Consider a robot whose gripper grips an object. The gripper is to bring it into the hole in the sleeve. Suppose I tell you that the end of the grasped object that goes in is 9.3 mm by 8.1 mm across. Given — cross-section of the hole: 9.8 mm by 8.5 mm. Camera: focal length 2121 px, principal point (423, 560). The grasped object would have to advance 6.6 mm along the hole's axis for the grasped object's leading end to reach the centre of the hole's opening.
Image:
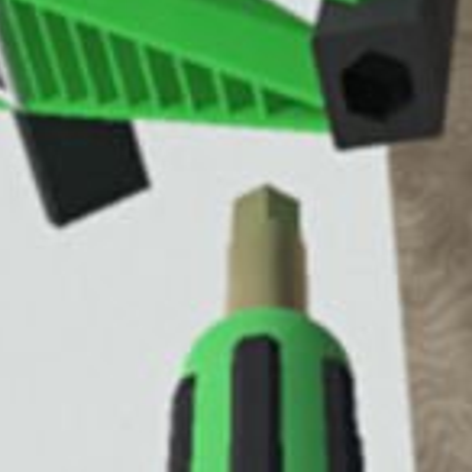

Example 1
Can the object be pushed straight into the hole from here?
Not yet. Tilt the object's rear end 6 degrees left and 3 degrees to the far side, pivoting on its leading end. Turn it 13 degrees counterclockwise, as seen from its rear end. Shift the object 10 mm right and 16 mm to the near side. Then slide it straight in.
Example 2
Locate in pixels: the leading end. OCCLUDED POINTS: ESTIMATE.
(266, 216)
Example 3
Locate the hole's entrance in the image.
(377, 87)
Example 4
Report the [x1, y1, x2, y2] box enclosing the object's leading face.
[237, 187, 295, 244]
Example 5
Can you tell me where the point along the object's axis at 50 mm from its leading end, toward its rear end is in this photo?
(268, 438)
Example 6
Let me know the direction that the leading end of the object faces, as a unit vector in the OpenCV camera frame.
[-0.06, -0.58, 0.81]
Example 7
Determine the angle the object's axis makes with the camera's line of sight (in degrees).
26 degrees
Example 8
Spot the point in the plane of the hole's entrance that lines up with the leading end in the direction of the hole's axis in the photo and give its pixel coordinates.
(272, 190)
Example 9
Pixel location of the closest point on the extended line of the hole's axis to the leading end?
(373, 111)
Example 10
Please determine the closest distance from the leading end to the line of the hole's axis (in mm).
19 mm
